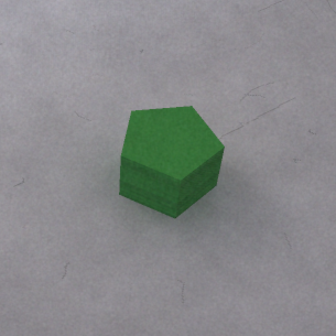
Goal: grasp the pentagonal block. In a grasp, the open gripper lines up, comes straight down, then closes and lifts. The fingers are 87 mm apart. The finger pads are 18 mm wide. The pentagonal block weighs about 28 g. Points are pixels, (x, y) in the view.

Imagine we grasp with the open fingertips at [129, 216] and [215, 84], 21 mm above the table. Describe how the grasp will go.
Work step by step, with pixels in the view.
Way in: clear.
The fingers overlap it by 4 mm from their tips.
Width at the pads: 40 mm
Once gripped, the pads press on it head-on.
Weight: about 28 g
Center of mass: [167, 159], 2 mm horizontally from the middle of where it's gripped
The pads can hold that.
Answer: It's held firmly, and lifts cleanly.
